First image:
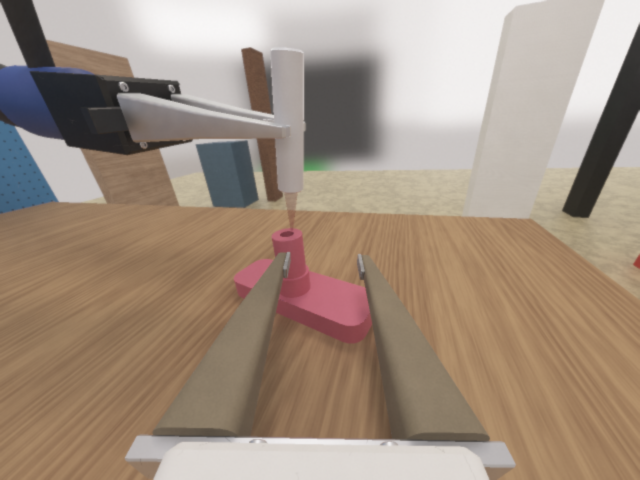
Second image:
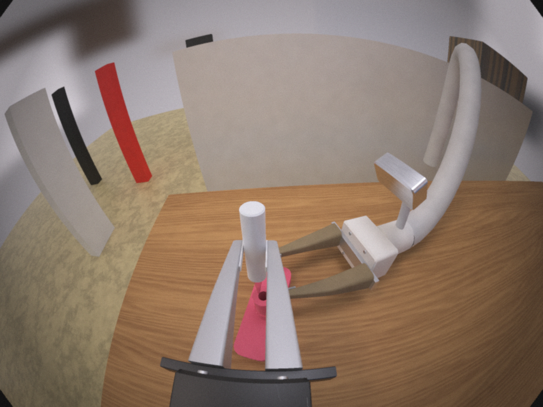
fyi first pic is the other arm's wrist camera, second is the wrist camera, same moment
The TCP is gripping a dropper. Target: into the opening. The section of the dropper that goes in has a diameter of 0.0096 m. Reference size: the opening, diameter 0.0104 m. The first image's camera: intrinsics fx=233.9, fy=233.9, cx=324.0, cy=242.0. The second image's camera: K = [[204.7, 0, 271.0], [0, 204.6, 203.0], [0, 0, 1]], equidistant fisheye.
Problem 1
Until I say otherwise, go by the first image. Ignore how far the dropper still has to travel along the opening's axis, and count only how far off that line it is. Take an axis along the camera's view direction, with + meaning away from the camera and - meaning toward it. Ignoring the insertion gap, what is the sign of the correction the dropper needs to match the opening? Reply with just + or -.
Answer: -

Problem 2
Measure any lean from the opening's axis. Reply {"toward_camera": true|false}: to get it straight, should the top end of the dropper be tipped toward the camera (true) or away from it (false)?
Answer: {"toward_camera": false}

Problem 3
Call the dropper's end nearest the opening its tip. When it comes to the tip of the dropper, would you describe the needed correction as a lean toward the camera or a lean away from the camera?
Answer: Toward

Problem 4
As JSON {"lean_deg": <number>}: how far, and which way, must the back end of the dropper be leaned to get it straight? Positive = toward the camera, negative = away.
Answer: {"lean_deg": -7}

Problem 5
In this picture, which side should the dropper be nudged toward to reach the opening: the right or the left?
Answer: It should be nudged toward the left.

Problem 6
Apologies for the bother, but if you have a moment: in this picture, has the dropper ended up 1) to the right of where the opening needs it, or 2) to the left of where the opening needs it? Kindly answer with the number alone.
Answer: 1

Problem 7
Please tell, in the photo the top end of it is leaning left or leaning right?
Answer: right

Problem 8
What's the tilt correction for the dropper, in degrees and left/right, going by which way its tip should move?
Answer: 5° right
